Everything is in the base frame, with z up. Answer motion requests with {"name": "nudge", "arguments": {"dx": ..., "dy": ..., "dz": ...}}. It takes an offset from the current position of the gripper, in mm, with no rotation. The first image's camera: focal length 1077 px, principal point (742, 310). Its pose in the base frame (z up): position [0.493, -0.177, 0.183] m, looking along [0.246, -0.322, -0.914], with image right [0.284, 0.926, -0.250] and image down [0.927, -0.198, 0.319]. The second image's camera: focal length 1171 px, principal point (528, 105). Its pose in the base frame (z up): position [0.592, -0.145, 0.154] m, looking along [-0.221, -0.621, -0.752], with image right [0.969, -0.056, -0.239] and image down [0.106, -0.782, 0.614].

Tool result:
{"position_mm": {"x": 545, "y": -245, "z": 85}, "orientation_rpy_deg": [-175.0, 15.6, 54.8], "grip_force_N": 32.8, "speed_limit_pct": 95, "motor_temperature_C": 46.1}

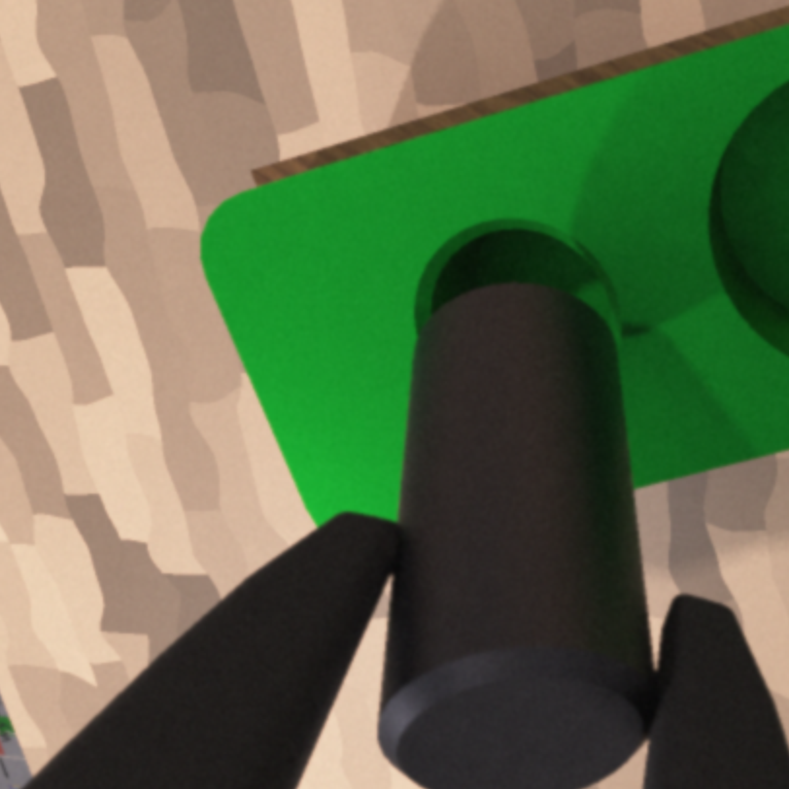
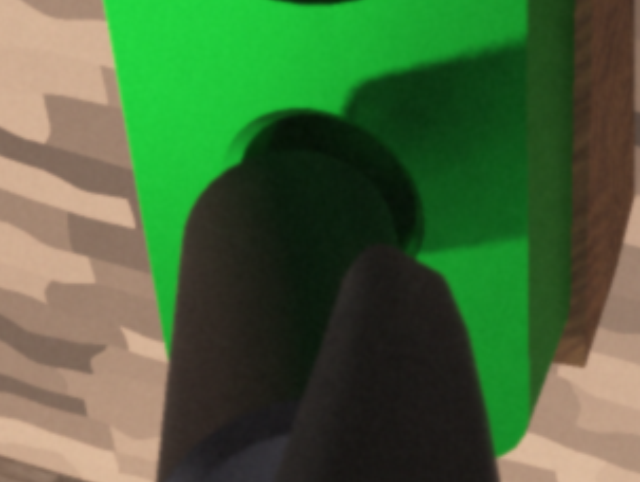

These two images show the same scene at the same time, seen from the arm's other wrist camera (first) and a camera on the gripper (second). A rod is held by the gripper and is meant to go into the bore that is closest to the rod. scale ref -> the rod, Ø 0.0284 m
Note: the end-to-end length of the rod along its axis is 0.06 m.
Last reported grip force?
32.8 N

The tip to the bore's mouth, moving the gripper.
{"name": "nudge", "arguments": {"dx": -2, "dy": -6, "dz": -13}}
